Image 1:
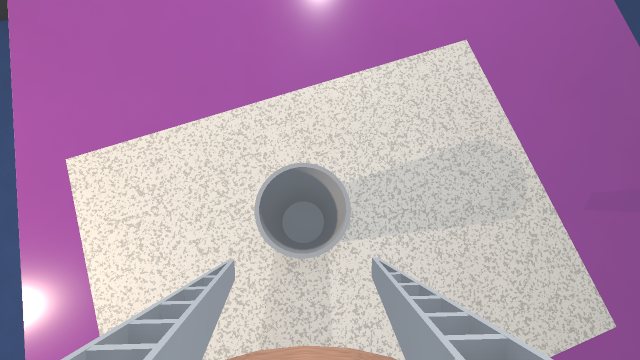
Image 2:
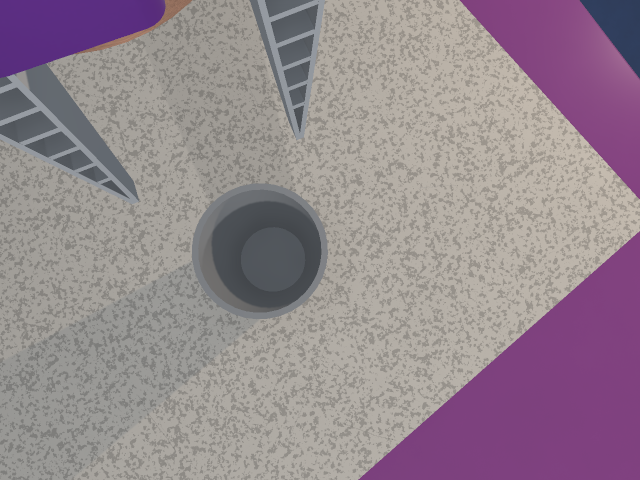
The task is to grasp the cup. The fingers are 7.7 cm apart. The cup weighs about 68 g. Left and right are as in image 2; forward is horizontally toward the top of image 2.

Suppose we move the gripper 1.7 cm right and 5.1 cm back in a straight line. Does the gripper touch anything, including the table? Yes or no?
No
